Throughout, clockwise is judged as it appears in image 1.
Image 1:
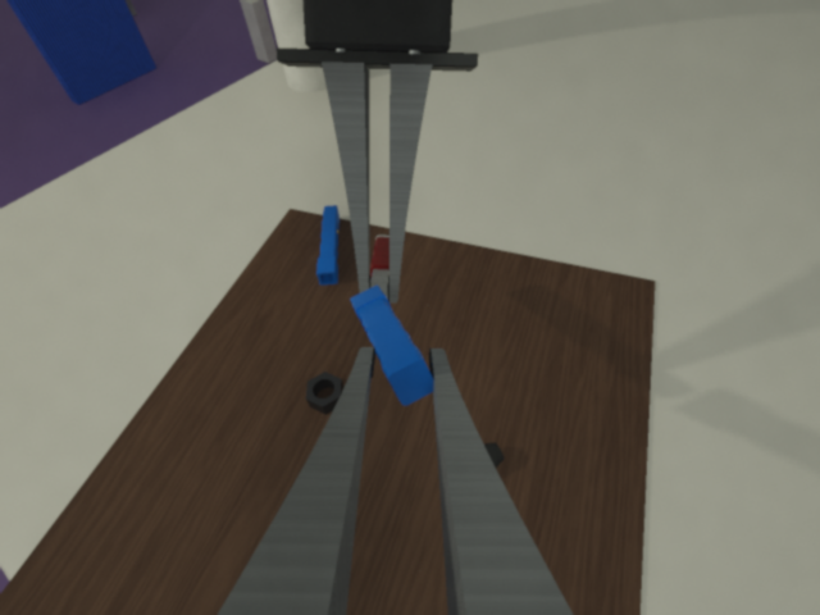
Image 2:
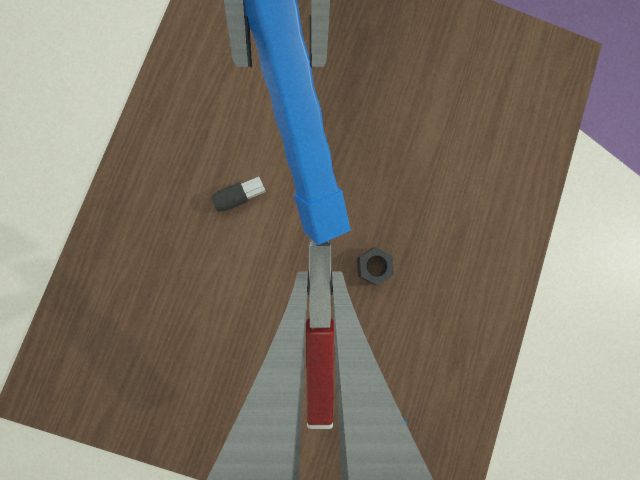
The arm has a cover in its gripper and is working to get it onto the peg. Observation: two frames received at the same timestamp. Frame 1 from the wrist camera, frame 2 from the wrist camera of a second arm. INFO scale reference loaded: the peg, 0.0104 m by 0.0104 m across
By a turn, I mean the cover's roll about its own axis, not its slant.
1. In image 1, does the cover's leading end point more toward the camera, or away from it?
away

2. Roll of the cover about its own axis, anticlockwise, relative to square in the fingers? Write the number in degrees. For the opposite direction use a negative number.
25
